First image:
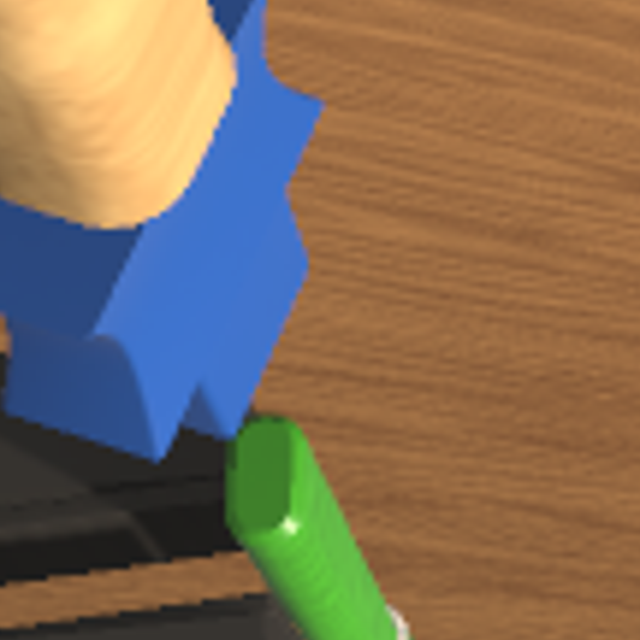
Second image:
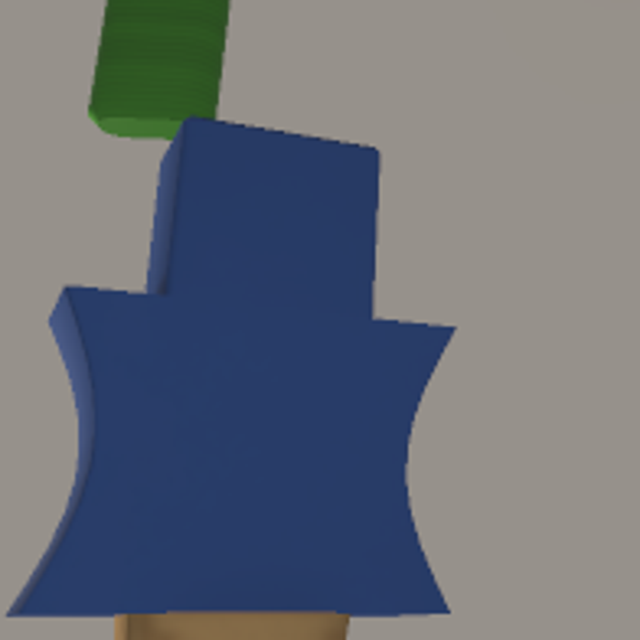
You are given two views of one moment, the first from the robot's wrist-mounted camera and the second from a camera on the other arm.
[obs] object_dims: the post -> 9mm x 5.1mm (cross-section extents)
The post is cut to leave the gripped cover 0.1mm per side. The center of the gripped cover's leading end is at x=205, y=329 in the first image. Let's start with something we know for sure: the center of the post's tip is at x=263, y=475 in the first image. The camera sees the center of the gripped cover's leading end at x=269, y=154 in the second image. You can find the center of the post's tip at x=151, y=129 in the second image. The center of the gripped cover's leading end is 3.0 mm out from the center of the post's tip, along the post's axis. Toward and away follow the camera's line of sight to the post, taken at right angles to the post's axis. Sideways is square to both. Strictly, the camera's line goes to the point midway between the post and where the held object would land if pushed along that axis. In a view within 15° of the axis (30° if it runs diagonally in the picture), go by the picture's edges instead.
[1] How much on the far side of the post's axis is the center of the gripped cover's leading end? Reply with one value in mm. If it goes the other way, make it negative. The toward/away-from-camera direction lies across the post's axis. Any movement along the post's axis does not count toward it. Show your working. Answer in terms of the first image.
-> The first image: leading end at x=205, y=329, post at x=263, y=475
The second image: leading end at x=269, y=154, post at x=151, y=129
Let g be the gap along the axis, d the offset away from the first image's camera, and s the offset to the right in the first image
s ≈ 1.2 mm
In the first image it looks 10.1 mm out along the axis: 0.36 g + 0.93 d - 0.01 s = 10.1
In the second image it looks 0.6 mm out along the axis: 0.92 g - 0.26 d + 0.29 s = 0.6
Solving: g = 3.0 mm, d = 9.7 mm
Answer: 9.7
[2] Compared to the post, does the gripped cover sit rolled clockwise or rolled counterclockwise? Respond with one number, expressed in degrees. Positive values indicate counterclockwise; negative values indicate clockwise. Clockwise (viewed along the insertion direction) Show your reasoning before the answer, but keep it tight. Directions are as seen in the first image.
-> Across its leading end, its midline runs from x=163, y=420 to x=246, y=240
Matched to the post, that would run from x=200, y=426 to x=210, y=235
So it's rolled about 21° clockwise
Answer: -21
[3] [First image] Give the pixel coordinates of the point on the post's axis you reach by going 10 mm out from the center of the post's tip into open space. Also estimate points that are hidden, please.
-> x=234, y=424
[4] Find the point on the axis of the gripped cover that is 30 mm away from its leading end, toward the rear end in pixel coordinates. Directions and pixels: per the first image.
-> x=100, y=106
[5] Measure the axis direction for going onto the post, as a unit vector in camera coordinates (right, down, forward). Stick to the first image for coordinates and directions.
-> [-0.01, 0.37, 0.93]
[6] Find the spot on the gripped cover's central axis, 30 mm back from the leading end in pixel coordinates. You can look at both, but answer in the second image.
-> x=232, y=610
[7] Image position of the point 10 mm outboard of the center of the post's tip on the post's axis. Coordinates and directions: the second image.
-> x=132, y=259
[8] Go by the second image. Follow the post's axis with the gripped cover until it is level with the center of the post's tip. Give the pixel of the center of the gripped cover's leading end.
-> x=273, y=115
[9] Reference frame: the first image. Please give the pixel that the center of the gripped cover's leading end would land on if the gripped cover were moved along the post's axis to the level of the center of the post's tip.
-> x=214, y=346
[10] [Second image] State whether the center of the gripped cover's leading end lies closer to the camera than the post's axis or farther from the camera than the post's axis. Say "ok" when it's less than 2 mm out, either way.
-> closer
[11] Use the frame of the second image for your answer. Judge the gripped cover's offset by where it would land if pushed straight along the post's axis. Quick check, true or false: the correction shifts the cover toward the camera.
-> False
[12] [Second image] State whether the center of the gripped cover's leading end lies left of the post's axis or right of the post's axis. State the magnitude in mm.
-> right, 8.3 mm
